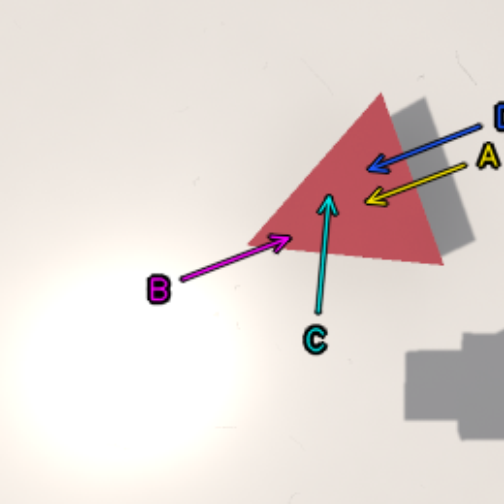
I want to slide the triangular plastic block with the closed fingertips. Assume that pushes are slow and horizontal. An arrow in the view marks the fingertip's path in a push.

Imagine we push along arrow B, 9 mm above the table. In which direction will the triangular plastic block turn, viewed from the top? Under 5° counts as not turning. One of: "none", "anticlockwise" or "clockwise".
none

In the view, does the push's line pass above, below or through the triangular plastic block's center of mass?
Through it

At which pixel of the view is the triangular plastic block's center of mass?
[356, 207]

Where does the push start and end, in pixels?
From [182, 279] to [287, 238]
